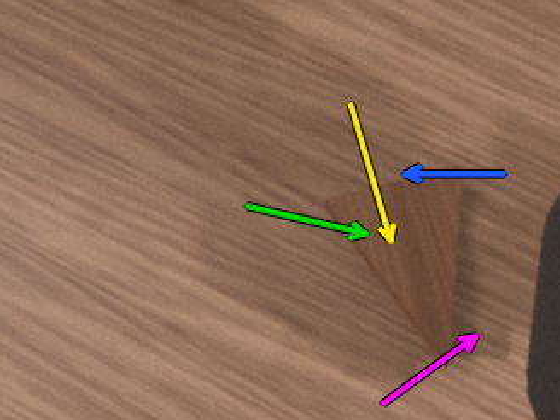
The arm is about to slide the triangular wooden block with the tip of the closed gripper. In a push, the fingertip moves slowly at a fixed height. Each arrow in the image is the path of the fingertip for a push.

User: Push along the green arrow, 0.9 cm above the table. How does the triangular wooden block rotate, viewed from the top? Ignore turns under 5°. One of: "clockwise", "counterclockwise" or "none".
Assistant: clockwise
